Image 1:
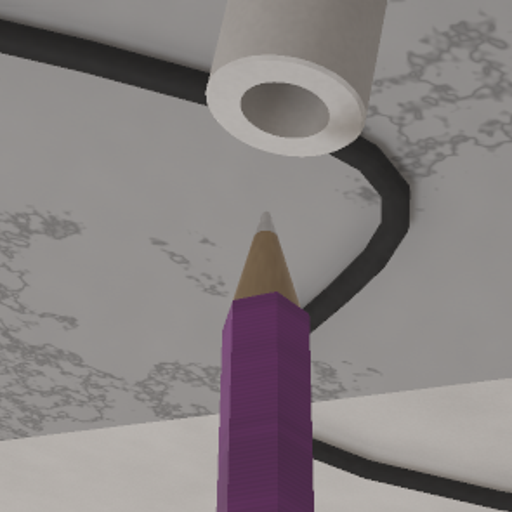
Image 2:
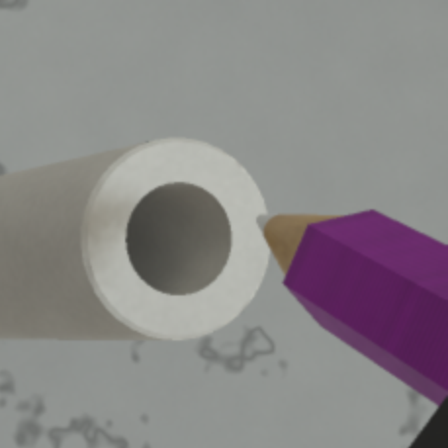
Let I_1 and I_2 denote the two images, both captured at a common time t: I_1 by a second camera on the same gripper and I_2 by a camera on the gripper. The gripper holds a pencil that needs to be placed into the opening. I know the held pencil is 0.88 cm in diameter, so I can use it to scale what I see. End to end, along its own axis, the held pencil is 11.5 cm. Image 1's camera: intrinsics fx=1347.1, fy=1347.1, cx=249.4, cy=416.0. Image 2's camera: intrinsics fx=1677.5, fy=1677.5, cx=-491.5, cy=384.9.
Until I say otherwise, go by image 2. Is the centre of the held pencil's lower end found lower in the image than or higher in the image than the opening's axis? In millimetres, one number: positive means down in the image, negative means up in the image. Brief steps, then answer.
Leading end at [261, 219], opening at [179, 238]
Gap along the axis ≈ 12.7 mm
Pushed straight in, it lands at [177, 229]
Its miss has a component of 9.2 px up in the image
Scale that way ≈ 11.56 px/mm
Offset = 9.2 / 11.56 = 0.8 mm
So: -0.8
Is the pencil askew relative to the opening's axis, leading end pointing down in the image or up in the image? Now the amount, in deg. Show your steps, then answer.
Leading end at [261, 219]
20 mm back along its center line: [372, 283]
If it were straight, that would be at [432, 198]
The difference has a component of 77.7 px down in the image
At about 14.81 px/mm, that's 77.7 / 14.81 = 5.2 mm
Its tail end leans asin(5.2 / 20) = 15° that way, so its leading end points up in the image
So: up, 15°
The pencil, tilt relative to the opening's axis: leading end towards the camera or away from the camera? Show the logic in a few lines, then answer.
Leading end at [261, 219]
20 mm back along its center line: [372, 283]
If it were straight, that would be at [432, 198]
The difference has a component of 56.2 px towards the camera
At about 13.67 px/mm, that's 56.2 / 13.67 = 4.1 mm
Its tail end leans asin(4.1 / 20) = 12° that way, so its leading end points away from the camera
So: away
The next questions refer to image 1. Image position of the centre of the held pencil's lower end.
[265, 214]
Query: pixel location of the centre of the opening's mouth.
[284, 110]
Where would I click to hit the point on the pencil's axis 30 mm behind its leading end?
[264, 435]
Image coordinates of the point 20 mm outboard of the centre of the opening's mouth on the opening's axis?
[251, 270]
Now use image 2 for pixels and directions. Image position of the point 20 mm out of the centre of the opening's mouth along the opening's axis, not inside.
[319, 223]
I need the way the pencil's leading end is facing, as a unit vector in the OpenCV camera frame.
[0.05, -0.31, 0.95]
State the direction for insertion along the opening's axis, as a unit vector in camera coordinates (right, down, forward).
[-0.13, -0.03, 0.99]
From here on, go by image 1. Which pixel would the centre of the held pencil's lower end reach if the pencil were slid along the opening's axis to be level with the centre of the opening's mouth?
[286, 115]
